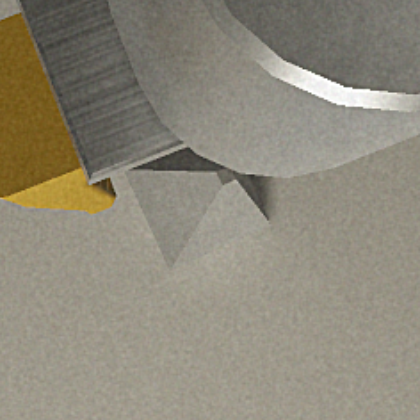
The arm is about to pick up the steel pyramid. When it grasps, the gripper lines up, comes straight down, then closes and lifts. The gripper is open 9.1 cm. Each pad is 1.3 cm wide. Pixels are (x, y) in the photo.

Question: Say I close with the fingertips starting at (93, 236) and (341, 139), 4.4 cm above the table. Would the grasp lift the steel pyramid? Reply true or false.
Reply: true
